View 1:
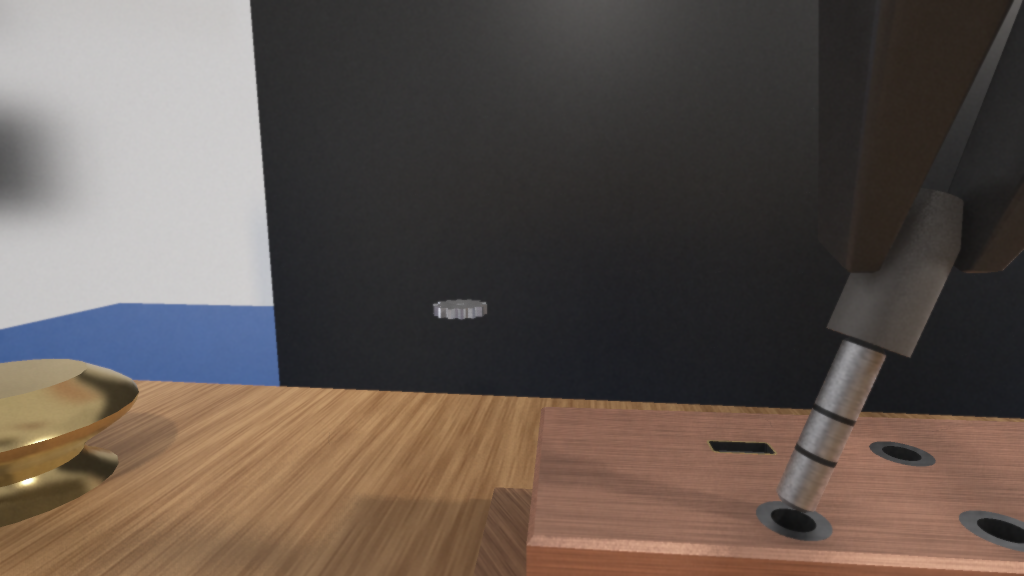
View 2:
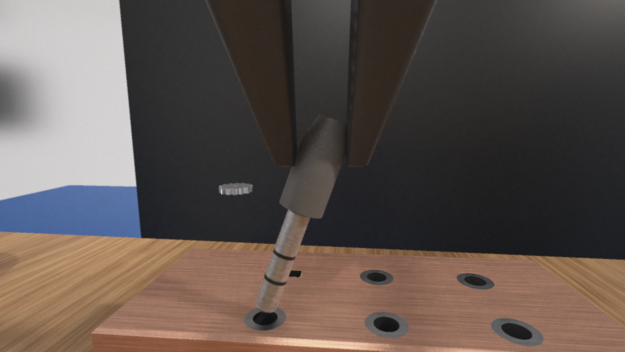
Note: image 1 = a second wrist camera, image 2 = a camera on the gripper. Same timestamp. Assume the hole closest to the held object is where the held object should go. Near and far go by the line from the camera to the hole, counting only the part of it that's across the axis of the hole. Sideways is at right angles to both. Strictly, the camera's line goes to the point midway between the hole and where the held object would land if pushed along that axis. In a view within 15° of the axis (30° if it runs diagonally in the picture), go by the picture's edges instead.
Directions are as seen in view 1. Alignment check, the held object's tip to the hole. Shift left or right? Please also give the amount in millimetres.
right, 0.2 mm

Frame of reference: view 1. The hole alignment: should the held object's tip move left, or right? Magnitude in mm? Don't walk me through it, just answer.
right, 0.2 mm

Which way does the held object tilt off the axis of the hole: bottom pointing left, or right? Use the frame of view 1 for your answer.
left

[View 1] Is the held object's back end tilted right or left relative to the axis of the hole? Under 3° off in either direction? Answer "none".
right

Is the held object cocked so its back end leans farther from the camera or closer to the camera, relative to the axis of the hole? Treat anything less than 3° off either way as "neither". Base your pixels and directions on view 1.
farther
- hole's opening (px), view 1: [793, 520]
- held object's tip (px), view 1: [792, 504]
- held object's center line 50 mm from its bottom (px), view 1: [919, 226]
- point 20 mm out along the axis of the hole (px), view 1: [802, 408]
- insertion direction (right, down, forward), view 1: [0.00, 0.99, 0.16]
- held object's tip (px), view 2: [264, 308]
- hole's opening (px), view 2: [265, 317]
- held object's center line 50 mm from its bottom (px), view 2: [326, 138]
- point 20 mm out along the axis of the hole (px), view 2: [263, 249]
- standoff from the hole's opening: 2.8 mm
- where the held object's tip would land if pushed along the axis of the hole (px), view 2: [264, 317]
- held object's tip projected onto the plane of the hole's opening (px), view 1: [791, 519]
